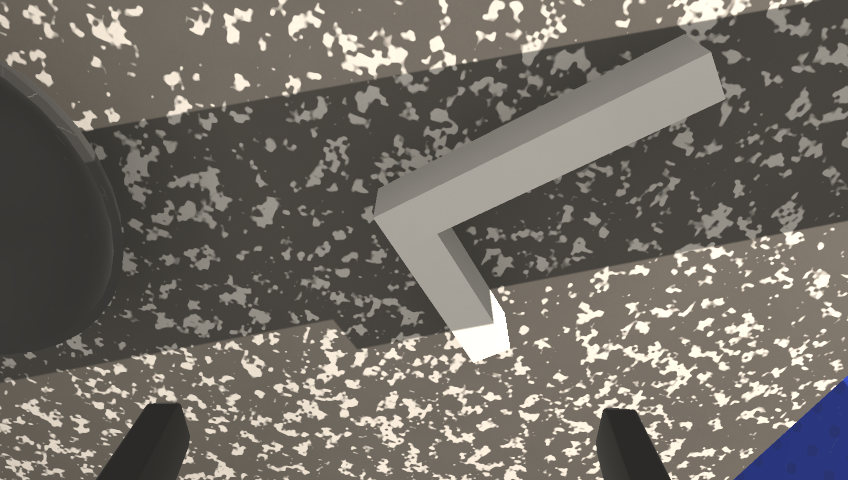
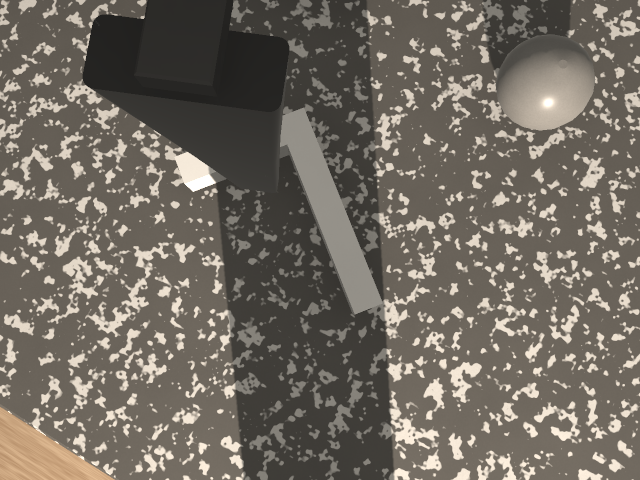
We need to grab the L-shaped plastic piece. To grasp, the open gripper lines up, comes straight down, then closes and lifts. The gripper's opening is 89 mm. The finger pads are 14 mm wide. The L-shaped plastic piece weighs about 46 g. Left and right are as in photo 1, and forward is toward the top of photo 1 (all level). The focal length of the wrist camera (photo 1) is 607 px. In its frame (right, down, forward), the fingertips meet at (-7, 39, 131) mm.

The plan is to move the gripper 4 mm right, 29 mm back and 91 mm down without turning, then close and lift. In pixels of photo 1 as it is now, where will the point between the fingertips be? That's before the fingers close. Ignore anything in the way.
(419, 283)

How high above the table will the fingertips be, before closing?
8 mm

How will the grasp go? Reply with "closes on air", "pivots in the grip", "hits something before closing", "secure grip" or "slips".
secure grip

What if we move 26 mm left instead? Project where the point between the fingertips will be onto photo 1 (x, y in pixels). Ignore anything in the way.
(269, 422)

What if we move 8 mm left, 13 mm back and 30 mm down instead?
(371, 369)

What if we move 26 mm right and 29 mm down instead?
(499, 337)

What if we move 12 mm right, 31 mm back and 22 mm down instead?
(444, 438)
